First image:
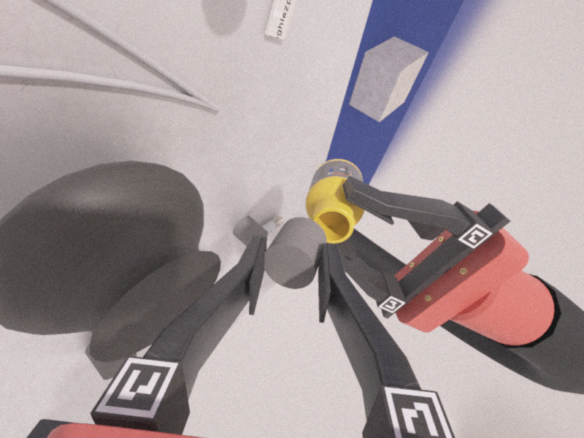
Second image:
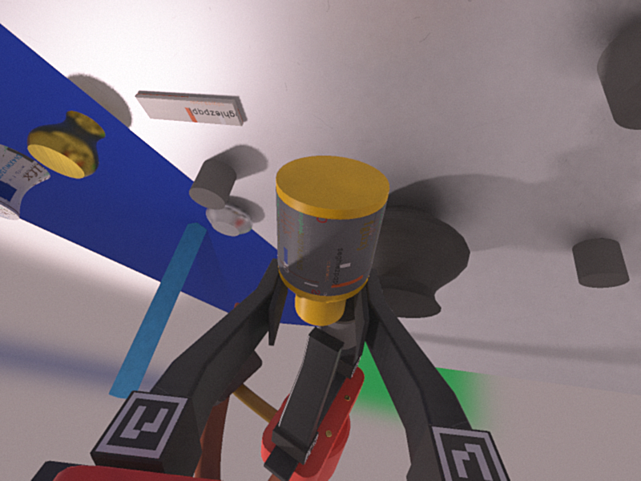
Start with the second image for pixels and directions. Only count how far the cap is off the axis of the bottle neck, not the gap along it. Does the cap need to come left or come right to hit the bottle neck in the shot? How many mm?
Left, 12.9 mm

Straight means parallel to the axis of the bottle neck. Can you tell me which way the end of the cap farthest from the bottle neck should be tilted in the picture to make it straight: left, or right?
Left

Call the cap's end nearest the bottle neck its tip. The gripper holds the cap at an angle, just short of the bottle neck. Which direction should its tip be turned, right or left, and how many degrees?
Right, 4 degrees

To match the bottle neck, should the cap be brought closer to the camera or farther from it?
Closer

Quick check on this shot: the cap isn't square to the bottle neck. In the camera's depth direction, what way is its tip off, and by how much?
Toward the camera, 6°

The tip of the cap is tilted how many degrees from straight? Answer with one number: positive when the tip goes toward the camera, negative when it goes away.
+6°
